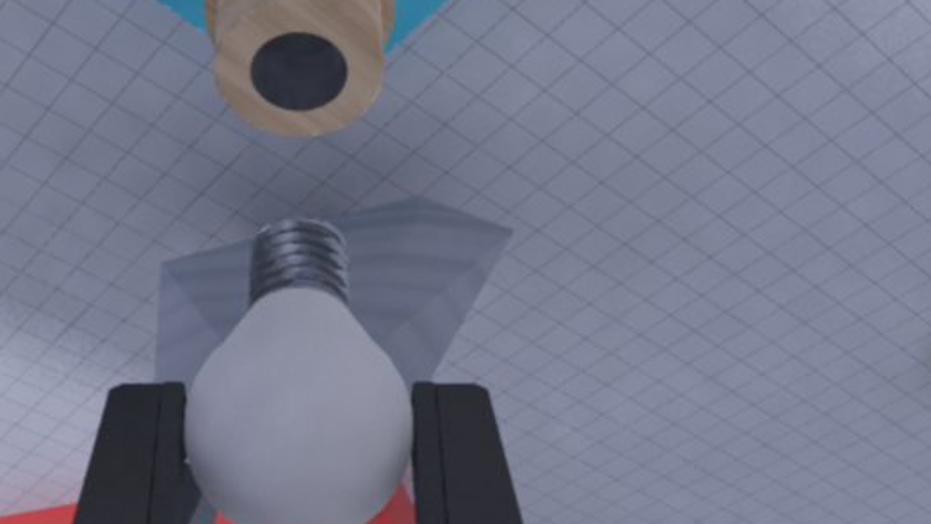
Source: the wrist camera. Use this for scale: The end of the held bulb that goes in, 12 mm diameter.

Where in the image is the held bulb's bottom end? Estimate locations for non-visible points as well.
x=299, y=248
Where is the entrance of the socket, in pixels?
x=298, y=72
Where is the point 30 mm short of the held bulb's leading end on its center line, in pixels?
x=298, y=455
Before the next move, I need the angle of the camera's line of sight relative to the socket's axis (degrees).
38 degrees
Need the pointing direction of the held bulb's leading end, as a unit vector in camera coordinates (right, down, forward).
[0.00, -0.77, 0.64]
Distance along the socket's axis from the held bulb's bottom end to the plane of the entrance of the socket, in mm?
26.5 mm
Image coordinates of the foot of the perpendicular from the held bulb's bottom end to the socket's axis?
x=297, y=216
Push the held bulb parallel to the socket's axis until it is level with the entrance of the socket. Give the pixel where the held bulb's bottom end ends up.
x=300, y=105
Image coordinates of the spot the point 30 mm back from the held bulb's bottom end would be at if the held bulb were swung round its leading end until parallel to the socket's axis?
x=298, y=456
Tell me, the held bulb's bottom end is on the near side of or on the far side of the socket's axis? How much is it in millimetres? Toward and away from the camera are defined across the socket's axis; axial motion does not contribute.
Far side, 5.3 mm
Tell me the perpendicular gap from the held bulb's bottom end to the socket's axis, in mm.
5.3 mm
